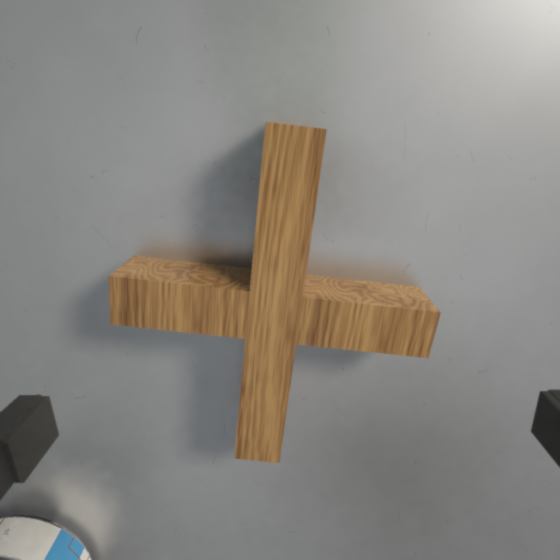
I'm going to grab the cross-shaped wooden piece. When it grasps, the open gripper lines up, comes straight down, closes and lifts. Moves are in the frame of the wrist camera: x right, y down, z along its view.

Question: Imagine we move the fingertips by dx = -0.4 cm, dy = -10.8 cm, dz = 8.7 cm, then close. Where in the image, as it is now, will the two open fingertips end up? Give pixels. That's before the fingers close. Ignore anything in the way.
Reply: (154, 99) and (399, 92)

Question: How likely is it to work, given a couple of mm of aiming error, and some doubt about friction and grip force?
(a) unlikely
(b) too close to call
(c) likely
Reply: a

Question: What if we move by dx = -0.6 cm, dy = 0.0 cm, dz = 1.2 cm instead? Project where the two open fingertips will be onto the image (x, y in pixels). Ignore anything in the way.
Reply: (56, 399) and (477, 394)
